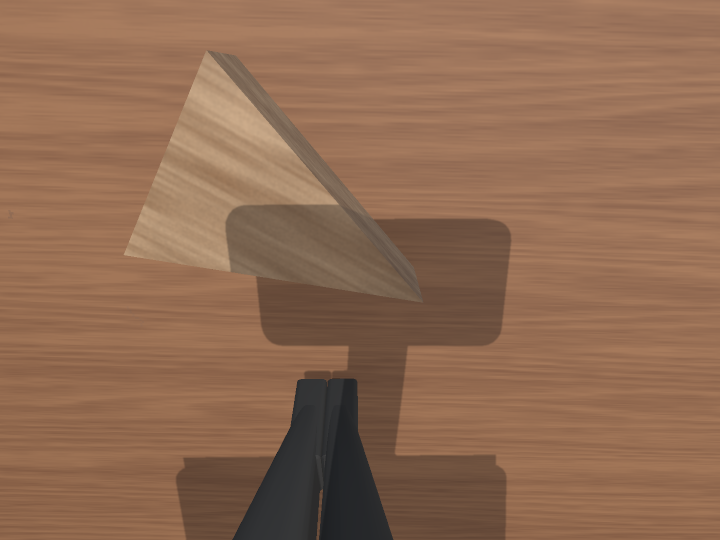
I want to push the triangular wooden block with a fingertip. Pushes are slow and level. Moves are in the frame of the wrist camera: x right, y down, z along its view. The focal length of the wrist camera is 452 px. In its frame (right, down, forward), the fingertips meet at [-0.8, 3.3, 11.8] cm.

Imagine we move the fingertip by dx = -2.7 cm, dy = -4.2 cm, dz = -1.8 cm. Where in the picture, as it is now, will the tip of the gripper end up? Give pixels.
[202, 230]

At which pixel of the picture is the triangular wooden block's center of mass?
[265, 200]

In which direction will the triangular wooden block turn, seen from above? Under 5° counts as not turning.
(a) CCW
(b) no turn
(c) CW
c

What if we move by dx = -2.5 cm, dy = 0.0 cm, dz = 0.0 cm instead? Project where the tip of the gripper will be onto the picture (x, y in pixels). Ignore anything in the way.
[232, 395]

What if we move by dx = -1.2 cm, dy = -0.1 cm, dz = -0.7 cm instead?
[280, 398]
